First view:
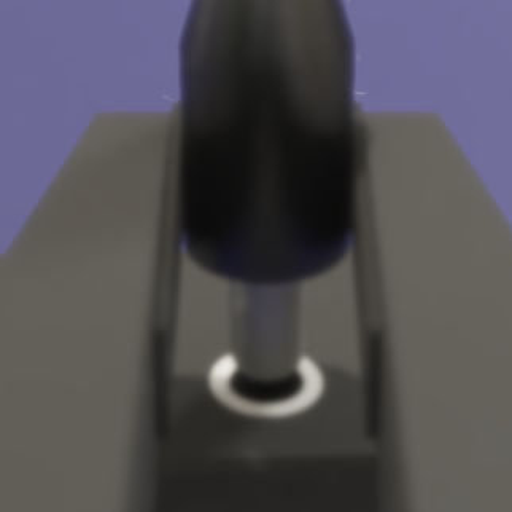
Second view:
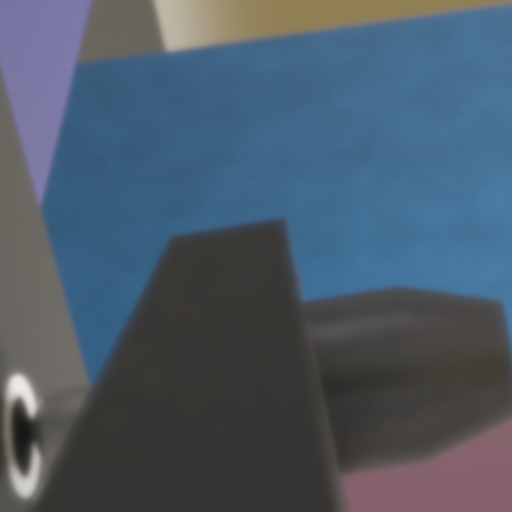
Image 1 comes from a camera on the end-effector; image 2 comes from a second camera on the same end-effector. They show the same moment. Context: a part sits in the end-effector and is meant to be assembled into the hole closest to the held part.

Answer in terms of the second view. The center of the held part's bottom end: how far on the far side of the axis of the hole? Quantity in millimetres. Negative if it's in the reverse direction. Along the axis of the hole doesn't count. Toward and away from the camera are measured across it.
0.2

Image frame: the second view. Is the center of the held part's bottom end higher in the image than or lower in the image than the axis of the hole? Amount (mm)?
Higher, 0.1 mm

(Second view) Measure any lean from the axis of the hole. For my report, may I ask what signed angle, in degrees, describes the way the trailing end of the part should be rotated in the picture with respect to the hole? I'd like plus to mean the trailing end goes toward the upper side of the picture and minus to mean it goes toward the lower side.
-2°

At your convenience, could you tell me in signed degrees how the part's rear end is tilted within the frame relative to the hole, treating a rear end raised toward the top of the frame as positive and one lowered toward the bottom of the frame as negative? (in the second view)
+2°
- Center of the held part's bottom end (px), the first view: [267, 366]
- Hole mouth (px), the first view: [266, 381]
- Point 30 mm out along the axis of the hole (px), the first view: [277, 24]
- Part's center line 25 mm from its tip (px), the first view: [267, 66]
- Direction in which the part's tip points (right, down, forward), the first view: [0.00, 0.88, 0.47]
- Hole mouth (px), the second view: [21, 435]
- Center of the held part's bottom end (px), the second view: [39, 432]
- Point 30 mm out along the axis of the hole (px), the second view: [442, 386]
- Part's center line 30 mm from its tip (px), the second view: [457, 365]
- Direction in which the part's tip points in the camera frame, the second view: [-0.98, 0.17, 0.07]
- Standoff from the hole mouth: 1.3 mm
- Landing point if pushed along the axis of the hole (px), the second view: [22, 434]
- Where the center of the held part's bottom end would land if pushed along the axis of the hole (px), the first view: [266, 380]
